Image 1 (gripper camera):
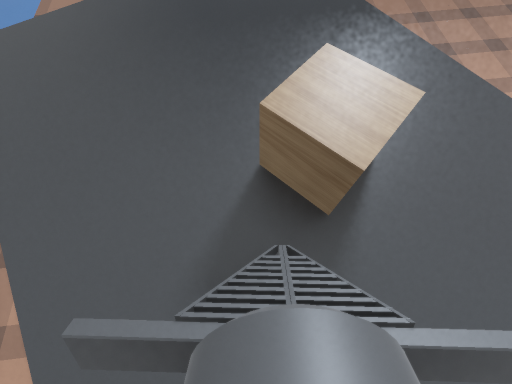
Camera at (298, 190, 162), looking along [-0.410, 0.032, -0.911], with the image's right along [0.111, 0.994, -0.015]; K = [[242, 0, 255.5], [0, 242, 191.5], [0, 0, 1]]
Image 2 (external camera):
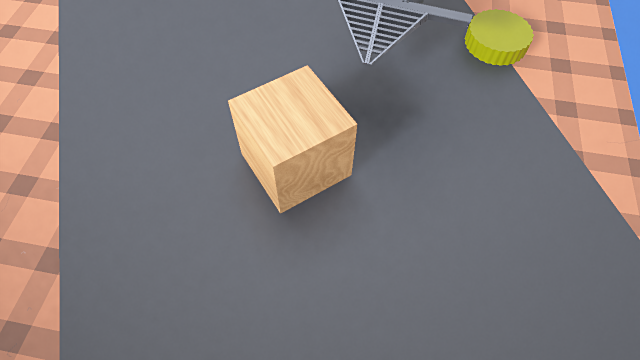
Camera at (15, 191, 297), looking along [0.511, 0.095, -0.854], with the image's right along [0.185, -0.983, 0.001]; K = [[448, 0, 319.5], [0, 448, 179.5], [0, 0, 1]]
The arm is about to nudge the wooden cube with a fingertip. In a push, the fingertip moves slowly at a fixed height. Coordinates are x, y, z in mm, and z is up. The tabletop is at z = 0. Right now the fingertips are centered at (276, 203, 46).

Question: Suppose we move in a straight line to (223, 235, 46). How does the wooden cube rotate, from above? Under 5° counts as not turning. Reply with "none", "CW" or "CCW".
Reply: none

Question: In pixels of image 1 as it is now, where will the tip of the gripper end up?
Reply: (322, 147)

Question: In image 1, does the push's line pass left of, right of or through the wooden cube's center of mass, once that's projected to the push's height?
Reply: Through it
